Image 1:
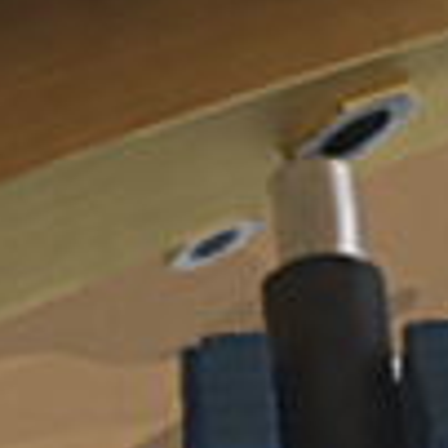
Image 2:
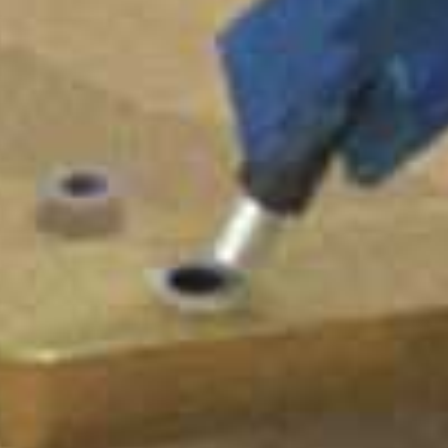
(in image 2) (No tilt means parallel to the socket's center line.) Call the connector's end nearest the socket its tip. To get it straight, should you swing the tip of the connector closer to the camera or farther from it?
farther
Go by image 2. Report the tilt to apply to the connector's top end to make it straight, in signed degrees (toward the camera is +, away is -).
+6°
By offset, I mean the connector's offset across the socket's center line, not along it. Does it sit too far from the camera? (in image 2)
Yes.
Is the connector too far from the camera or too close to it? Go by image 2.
Too far from the camera, by 3 mm.
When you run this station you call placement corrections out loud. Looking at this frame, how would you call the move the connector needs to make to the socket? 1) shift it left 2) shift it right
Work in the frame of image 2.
1
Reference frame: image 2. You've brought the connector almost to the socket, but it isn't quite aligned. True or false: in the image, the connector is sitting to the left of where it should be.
False
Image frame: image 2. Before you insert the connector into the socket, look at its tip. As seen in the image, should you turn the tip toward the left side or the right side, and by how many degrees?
The right side, 25 degrees
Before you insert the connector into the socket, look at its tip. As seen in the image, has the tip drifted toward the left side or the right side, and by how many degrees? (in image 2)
The left side, 25 degrees
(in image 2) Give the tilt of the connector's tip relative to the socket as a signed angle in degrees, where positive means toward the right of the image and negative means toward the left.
-25°
